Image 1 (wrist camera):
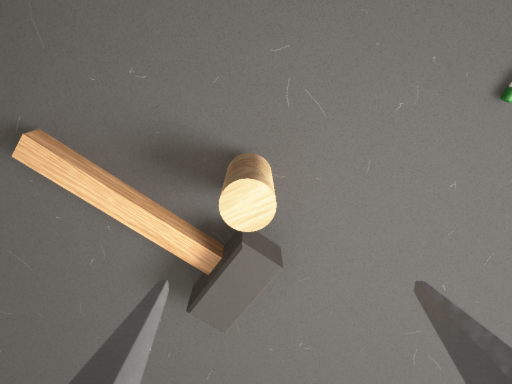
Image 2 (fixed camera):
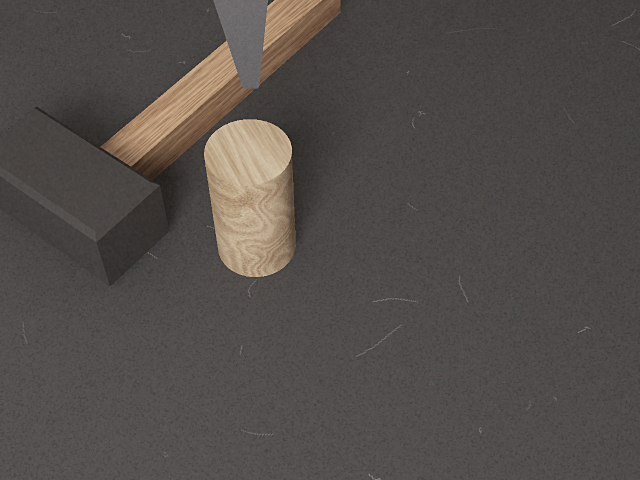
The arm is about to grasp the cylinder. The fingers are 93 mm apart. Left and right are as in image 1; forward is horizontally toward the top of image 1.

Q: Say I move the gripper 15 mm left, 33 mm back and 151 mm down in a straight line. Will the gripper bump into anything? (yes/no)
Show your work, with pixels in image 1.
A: Path of the gripper's tip: (291, 285) to (253, 209)
Height above the table: 180 mm to 29 mm
Nothing is in the way.
Answer: no
